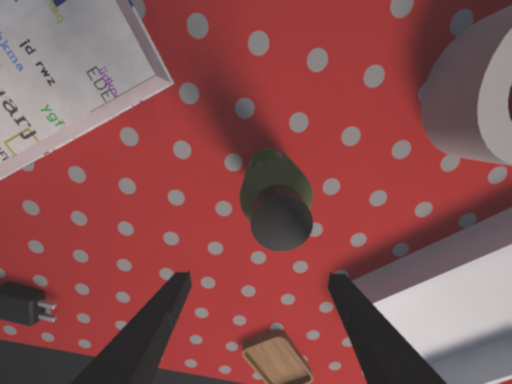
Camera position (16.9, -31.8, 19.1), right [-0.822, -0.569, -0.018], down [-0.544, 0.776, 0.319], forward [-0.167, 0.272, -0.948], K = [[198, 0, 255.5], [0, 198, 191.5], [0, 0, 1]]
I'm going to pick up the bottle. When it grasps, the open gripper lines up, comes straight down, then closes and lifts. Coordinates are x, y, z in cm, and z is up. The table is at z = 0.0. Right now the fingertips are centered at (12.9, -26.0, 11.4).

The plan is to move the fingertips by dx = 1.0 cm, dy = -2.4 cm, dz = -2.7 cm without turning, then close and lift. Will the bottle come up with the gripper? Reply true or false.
true

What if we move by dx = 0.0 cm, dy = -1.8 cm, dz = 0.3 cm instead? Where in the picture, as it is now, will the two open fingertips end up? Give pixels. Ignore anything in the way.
(207, 257) and (358, 259)

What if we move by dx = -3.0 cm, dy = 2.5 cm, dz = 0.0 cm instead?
(217, 334) and (339, 336)

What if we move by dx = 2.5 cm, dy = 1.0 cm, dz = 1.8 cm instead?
(107, 299) and (277, 301)

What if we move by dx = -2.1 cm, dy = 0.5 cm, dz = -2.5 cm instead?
(229, 271) and (335, 272)

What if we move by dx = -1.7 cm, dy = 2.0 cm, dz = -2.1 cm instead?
(210, 288) and (317, 289)

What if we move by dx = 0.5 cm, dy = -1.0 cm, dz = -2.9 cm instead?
(207, 228) and (317, 229)

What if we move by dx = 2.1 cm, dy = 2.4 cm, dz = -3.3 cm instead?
(162, 250) and (263, 251)

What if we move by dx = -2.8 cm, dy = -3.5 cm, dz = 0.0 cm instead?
(281, 256) and (427, 257)
